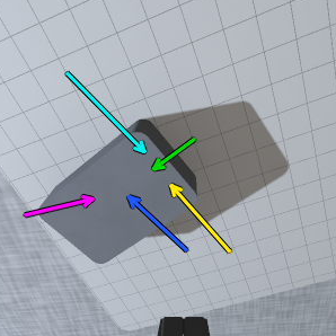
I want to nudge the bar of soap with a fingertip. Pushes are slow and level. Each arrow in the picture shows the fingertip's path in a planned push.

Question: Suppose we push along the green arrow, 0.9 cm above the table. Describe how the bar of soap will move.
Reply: It slides along with almost no turn.
